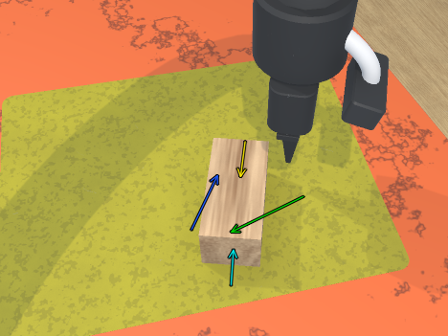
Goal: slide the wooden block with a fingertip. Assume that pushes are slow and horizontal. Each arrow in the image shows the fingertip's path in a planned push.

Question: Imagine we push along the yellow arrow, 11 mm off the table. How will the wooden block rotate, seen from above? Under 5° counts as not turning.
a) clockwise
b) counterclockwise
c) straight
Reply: c
